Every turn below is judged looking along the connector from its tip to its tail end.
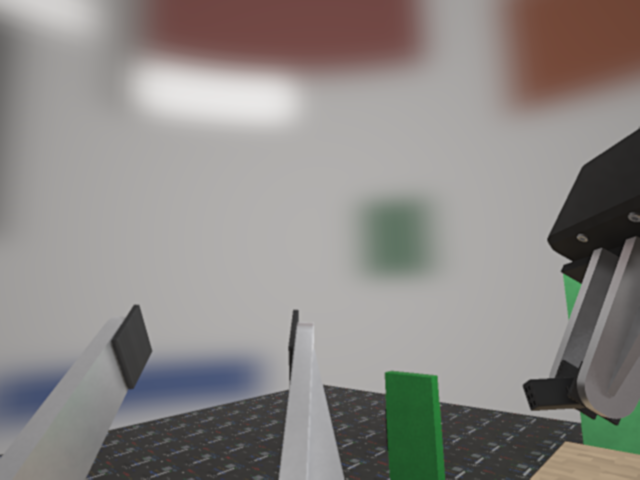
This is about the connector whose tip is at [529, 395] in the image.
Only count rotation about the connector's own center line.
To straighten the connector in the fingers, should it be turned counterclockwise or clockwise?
clockwise
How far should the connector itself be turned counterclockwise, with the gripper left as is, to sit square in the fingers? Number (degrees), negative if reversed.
-21.0
